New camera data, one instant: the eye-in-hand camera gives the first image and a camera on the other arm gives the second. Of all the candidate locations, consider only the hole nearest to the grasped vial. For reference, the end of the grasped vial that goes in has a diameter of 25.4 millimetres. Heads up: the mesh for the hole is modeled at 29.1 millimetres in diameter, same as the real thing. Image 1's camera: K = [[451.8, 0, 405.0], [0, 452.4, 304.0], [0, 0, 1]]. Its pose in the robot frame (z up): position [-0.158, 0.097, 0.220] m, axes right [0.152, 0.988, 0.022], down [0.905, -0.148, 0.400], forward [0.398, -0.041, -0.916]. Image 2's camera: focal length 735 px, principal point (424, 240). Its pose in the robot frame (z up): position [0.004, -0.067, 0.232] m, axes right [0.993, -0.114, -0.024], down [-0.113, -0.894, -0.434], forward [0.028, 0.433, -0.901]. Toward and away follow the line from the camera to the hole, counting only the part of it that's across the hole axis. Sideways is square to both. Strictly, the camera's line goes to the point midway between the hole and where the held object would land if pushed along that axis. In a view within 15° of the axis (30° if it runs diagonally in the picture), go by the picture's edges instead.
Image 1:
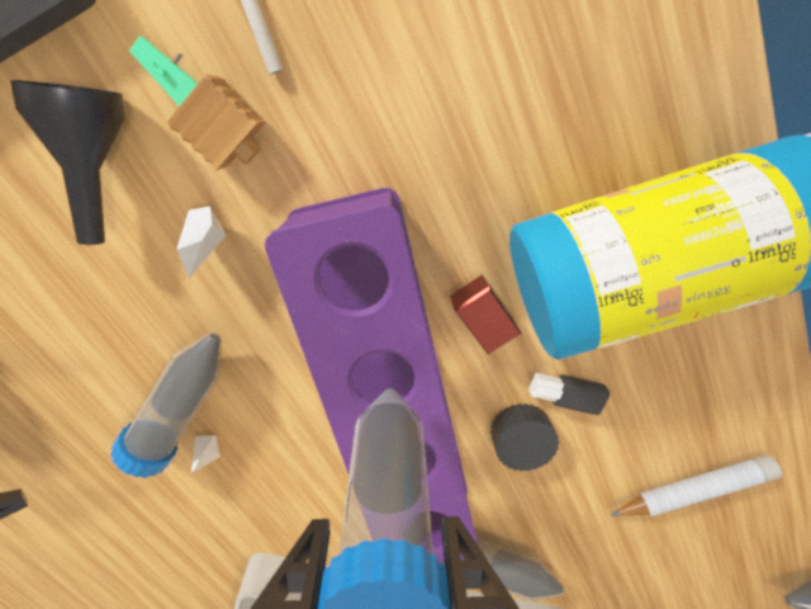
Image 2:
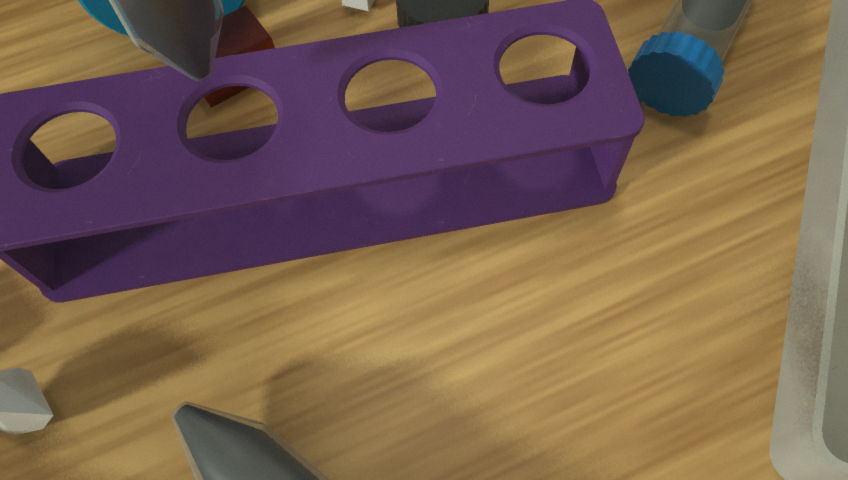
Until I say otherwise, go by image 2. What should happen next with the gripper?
Shift the grasped vial 2.3 mm right and 5.0 mm to the near side. Then push it straight in.
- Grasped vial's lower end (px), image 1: (390, 395)
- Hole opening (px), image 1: (383, 380)
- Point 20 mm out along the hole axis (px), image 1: (382, 407)
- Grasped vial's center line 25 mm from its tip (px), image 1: (389, 434)
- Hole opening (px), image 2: (230, 117)
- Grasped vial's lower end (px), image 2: (201, 72)
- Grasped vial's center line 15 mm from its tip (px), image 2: (184, 37)
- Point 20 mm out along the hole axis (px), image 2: (211, 76)
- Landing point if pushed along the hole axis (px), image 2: (217, 108)
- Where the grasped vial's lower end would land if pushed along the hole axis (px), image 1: (390, 372)

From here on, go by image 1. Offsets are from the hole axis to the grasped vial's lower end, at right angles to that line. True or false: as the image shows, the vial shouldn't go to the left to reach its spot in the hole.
False

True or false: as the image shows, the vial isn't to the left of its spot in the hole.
True
